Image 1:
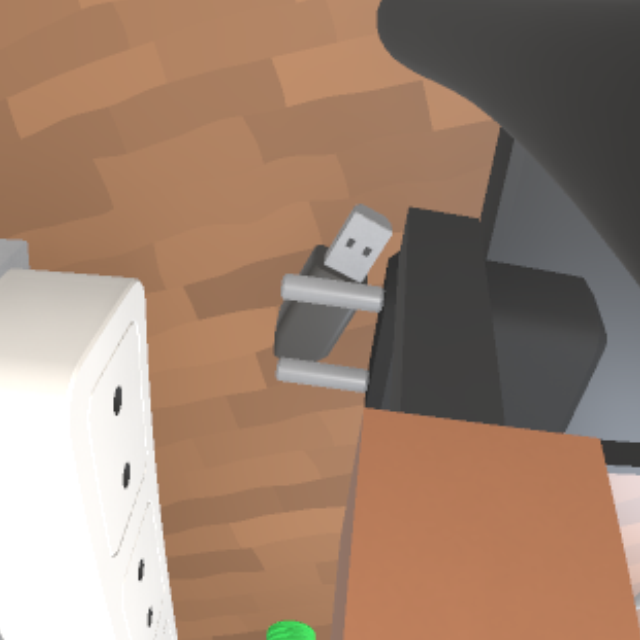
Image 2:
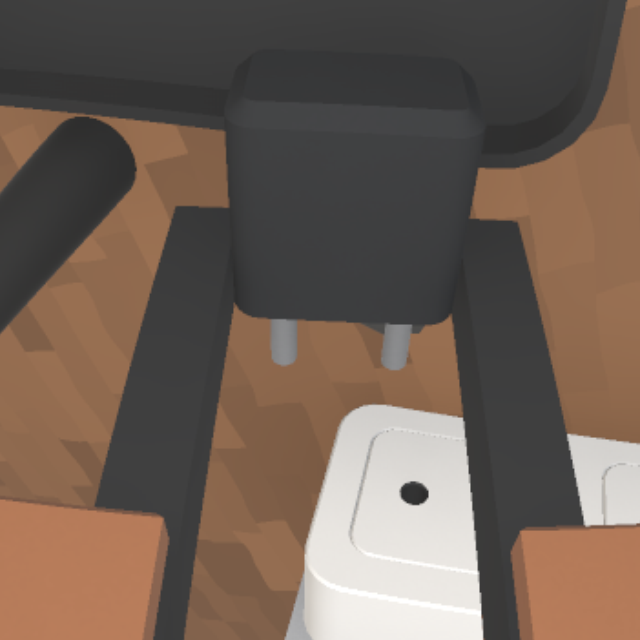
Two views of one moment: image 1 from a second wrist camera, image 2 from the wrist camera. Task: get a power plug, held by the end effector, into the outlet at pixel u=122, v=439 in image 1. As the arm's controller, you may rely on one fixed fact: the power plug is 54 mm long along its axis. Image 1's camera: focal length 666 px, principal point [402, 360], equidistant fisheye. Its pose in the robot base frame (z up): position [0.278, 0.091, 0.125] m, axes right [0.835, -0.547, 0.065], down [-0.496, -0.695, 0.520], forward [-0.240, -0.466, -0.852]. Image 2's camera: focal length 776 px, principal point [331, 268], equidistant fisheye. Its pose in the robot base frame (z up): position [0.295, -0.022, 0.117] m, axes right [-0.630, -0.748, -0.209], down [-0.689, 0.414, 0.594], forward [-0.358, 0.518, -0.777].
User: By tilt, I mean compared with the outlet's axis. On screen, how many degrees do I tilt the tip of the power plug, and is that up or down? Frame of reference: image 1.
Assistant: 3°, down

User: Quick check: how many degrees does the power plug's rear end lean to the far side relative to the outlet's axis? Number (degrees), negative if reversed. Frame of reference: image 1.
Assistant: -2

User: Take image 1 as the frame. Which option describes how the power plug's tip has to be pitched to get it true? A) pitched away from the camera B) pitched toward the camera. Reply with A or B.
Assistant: B

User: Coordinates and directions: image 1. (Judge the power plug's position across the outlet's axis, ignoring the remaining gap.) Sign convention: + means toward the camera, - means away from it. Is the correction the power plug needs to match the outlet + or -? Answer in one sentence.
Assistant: The correction is -.

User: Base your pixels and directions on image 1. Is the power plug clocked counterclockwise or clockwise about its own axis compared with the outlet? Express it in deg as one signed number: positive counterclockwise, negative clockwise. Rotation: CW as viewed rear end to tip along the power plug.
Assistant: 11

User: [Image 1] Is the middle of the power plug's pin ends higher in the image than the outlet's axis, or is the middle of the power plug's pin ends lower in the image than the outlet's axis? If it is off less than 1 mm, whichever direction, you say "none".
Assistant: higher

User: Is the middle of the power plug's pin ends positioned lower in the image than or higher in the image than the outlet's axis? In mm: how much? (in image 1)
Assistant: 23.5 mm higher

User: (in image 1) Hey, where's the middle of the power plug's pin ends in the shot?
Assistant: [279, 329]

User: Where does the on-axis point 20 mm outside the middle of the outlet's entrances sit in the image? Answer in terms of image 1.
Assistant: [220, 450]

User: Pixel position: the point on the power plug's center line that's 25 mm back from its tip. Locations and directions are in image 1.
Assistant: [419, 349]

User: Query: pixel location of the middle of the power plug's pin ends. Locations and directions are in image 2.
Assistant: [338, 360]

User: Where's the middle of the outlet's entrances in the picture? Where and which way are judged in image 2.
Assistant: [461, 501]

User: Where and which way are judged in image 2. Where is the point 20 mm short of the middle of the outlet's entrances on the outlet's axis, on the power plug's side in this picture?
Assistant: [479, 436]

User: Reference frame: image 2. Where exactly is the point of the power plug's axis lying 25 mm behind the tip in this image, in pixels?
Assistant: [345, 250]

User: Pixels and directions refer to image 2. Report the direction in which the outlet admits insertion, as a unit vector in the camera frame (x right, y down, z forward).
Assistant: [-0.03, 0.79, 0.61]

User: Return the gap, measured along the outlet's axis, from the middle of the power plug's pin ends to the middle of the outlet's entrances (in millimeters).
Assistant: 30.0

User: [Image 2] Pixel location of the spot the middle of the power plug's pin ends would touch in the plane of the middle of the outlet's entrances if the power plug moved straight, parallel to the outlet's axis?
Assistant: [332, 466]

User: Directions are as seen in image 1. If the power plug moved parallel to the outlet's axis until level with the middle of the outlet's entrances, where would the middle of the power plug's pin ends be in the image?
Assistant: [116, 313]
